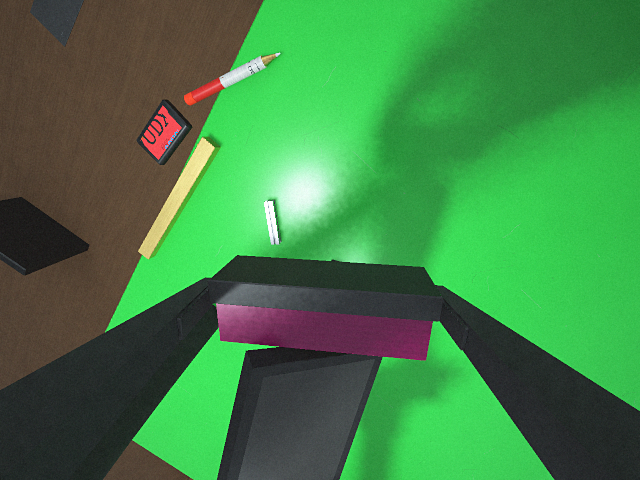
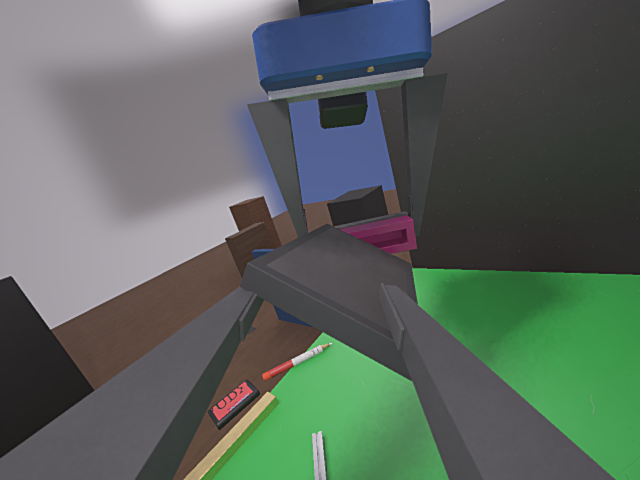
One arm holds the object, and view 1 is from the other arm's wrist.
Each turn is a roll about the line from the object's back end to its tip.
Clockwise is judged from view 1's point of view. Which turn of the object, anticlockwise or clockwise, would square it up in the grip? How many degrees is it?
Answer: clockwise, 21°
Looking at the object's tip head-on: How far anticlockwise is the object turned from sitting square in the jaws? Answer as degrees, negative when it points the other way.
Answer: +21
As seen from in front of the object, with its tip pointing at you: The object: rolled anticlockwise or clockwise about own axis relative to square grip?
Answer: anticlockwise
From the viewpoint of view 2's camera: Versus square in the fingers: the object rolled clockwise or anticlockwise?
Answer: clockwise
